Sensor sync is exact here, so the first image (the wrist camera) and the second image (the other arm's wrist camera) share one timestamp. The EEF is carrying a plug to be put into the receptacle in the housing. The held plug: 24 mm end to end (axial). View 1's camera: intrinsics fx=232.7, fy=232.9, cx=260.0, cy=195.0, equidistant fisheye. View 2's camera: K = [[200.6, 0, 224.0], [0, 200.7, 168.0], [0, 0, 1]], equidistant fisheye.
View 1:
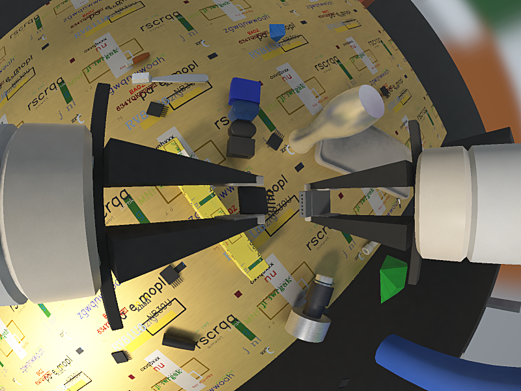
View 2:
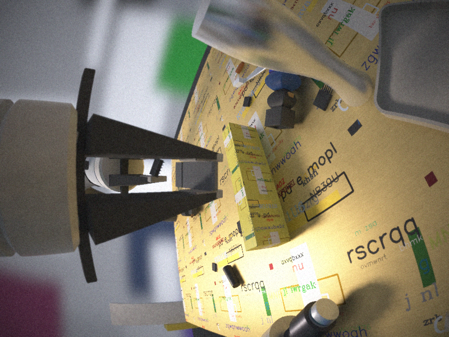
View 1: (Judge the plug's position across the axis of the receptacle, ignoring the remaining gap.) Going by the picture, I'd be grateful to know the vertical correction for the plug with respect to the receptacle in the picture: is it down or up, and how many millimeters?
Down, 3.5 mm

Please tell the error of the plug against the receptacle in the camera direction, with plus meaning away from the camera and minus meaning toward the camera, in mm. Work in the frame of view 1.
+1.8 mm

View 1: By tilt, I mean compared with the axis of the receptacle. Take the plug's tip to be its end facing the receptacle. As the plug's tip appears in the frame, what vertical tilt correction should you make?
Tip tilted up

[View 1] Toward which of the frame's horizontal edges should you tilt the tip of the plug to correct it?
Toward the top edge

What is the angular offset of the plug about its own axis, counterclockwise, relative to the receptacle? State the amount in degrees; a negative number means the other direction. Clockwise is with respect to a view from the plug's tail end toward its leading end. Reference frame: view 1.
18.4

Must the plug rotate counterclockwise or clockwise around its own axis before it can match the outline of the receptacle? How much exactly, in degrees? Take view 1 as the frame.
18.4° clockwise

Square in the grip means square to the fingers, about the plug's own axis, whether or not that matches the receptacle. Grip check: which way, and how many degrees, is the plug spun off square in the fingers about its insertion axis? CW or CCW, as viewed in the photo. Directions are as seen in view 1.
CCW 19.1°

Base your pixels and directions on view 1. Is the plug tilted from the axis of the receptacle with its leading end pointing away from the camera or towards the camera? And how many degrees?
13.2° towards

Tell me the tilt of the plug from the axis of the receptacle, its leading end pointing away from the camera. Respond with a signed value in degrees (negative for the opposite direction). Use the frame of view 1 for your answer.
-13.2
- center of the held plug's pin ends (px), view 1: (274, 201)
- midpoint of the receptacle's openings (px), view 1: (302, 204)
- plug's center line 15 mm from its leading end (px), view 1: (253, 200)
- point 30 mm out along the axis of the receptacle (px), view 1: (273, 207)
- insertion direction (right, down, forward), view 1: [0.71, -0.04, 0.71]
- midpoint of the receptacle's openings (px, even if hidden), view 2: (178, 174)
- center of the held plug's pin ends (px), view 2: (161, 169)
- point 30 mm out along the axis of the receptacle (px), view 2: (157, 173)
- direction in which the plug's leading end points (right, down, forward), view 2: [0.60, 0.11, -0.79]
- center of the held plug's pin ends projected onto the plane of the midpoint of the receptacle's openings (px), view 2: (180, 169)
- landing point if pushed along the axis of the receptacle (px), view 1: (299, 199)

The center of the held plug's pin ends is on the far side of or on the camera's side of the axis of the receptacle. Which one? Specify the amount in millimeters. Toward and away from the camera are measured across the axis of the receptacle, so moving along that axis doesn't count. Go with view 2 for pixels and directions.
1.9 mm to the far side

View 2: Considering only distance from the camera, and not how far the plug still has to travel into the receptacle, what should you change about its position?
Move it closer to the camera
